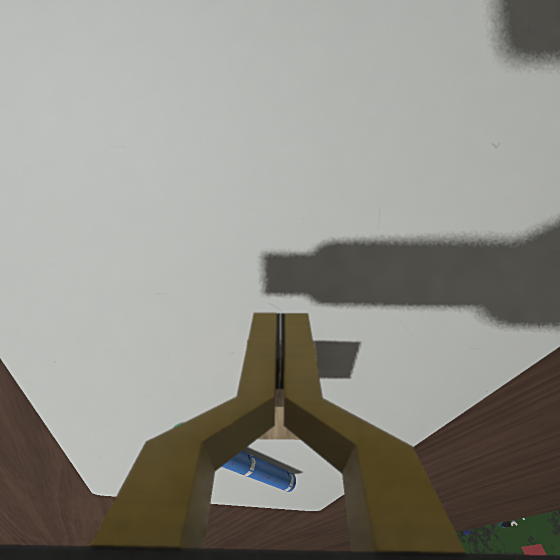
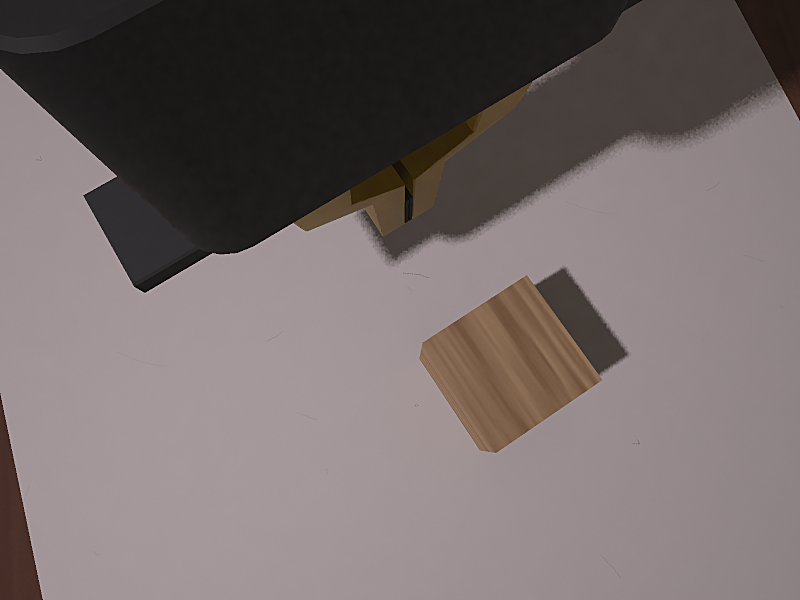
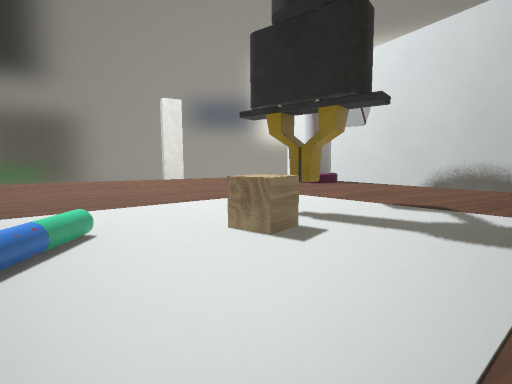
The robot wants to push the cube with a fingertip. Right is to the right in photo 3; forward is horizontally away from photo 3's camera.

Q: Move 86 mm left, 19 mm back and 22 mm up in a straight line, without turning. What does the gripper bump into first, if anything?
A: Nothing
